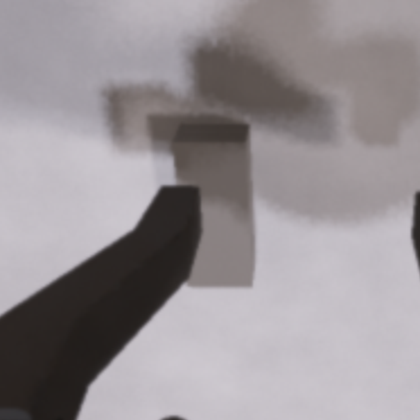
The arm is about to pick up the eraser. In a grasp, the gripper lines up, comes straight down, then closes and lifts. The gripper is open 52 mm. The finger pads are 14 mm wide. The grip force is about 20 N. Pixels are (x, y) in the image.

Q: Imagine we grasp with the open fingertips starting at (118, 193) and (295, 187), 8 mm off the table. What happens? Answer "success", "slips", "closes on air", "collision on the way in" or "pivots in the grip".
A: success
